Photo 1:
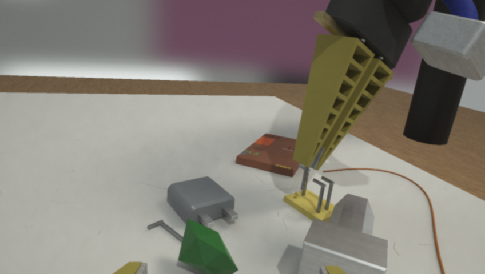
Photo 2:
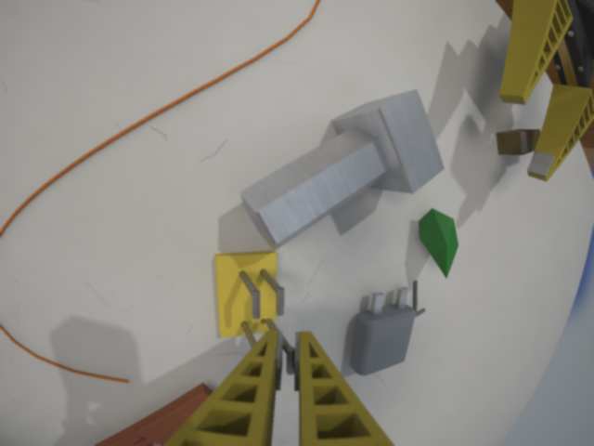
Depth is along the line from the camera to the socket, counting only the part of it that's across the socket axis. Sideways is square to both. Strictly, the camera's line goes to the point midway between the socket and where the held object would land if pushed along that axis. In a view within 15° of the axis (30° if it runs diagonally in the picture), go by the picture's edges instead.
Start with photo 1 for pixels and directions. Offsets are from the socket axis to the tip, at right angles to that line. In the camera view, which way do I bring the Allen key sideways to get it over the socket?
To the left
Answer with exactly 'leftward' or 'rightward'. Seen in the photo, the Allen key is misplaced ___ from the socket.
rightward
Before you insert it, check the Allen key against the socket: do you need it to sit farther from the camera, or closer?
Farther
